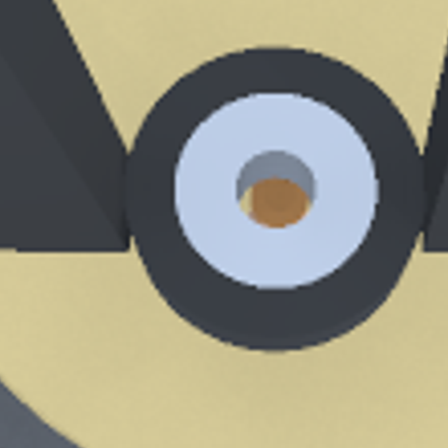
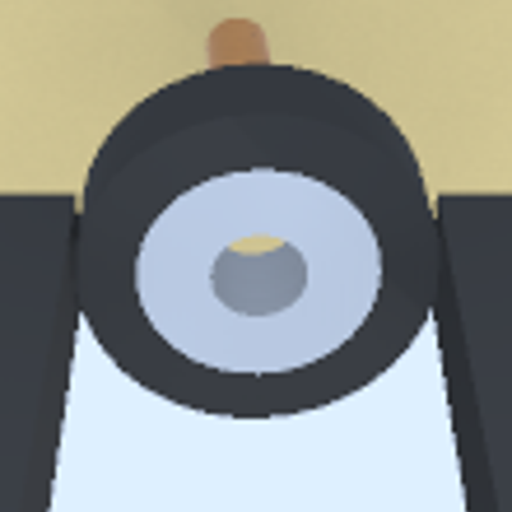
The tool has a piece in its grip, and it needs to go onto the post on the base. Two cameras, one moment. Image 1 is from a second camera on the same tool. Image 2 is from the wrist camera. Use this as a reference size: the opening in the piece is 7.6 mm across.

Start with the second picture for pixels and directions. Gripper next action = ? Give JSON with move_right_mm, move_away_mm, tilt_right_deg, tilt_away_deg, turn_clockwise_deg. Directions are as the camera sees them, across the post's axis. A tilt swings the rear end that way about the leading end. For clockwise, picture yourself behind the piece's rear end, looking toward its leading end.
{"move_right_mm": 0.7, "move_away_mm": -2.1, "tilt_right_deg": 2, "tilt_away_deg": 0, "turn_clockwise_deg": 0}
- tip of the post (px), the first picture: (279, 195)
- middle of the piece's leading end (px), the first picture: (275, 214)
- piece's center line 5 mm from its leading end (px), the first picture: (275, 200)
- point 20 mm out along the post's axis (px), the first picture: (287, 132)
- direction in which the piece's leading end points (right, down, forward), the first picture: [-0.05, 0.19, 0.98]
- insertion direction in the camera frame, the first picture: [-0.08, 0.20, 0.98]
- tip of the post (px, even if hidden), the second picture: (258, 187)
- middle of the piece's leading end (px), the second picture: (253, 215)
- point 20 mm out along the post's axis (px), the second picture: (279, 327)
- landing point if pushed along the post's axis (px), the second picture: (252, 210)
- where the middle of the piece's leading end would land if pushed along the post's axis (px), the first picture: (275, 216)
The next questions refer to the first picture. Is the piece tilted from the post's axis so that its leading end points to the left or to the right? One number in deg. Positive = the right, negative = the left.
1
